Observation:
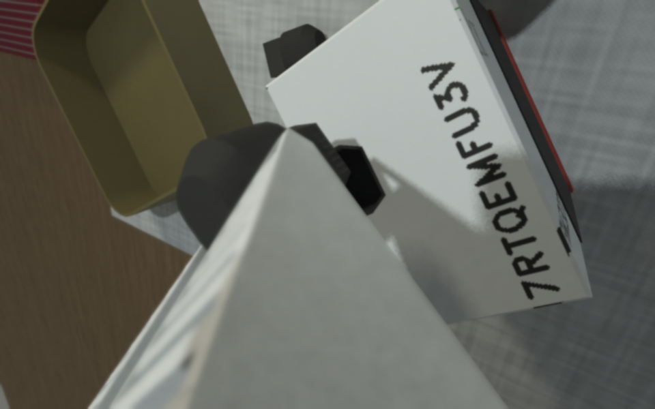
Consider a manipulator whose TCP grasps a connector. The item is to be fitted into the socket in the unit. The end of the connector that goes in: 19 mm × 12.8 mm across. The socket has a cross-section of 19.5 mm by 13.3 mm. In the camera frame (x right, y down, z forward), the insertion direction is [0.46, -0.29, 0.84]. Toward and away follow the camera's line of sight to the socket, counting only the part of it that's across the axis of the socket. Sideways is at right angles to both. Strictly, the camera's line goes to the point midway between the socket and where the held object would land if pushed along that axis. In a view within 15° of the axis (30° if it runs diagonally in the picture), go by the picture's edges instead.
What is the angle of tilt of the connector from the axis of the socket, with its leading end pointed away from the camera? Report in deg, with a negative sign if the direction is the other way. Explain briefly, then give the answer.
If it were straight, the connector would be seen about 32° from end-on
It's seen about 35° from end-on
Its tail end leans 35 - 32 = 3° further from the camera, so its leading end points nearer to the camera
=> -3

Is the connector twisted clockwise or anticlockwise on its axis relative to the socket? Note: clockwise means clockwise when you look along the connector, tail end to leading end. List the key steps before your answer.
Across its leading end, its midline runs from (291, 128) to (339, 195)
Matched to the socket, that would run from (295, 125) to (334, 197)
So it's rolled about 9° anticlockwise
=> anticlockwise

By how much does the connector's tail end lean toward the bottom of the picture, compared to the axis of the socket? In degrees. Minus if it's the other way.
3

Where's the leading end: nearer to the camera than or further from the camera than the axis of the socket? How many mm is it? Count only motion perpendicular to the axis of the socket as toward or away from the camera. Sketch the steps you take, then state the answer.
Leading end at (315, 161), socket at (351, 181)
Gap along the axis ≈ 19.0 mm
Pushed straight in, it lands at (349, 148)
Its miss has a component of 12.3 px nearer to the camera
Scale that way ≈ 3.23 px/mm
Offset = 12.3 / 3.23 = 3.8 mm
=> 3.8 mm nearer

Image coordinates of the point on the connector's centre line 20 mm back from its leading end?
(262, 190)

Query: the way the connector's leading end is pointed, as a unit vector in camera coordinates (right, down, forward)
[0.48, -0.36, 0.80]

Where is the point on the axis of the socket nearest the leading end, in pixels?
(319, 200)
